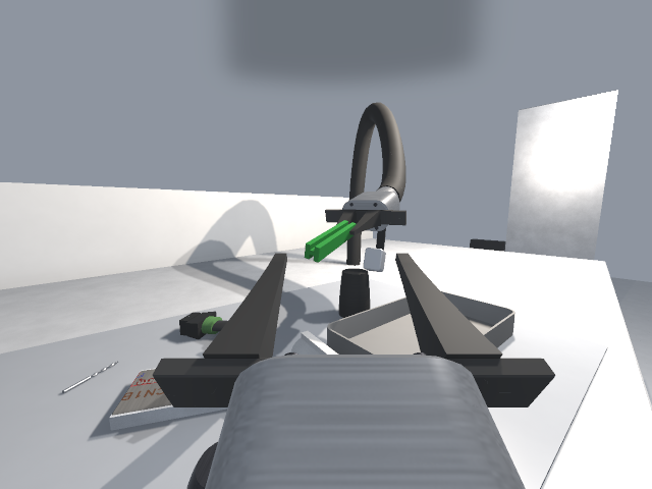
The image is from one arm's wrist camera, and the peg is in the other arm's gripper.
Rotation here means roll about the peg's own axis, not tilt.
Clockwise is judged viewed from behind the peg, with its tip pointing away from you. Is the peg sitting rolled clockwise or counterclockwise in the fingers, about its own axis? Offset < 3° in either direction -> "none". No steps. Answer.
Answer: counterclockwise
